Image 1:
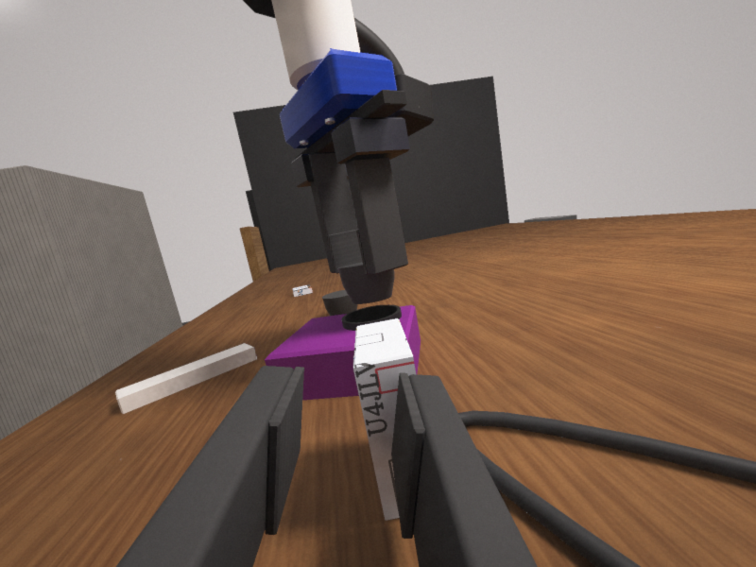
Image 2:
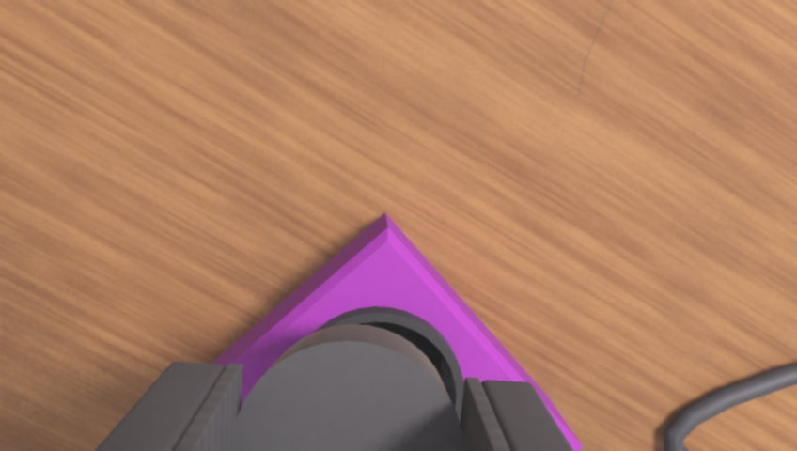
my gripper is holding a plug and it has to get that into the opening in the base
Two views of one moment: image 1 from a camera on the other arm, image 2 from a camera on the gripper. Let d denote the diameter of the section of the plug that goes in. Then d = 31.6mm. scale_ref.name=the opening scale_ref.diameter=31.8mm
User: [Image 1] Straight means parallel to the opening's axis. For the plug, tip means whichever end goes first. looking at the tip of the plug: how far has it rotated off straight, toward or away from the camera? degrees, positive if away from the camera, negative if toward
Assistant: -3°
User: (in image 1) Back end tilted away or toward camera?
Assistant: away
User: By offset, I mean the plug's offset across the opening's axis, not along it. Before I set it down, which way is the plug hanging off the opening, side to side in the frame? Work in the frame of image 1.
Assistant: Right
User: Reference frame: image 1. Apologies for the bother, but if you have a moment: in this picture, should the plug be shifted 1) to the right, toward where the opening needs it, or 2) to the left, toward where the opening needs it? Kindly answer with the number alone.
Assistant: 2
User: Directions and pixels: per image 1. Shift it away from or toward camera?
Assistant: Toward
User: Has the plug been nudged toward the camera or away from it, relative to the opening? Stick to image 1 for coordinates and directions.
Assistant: Away from it
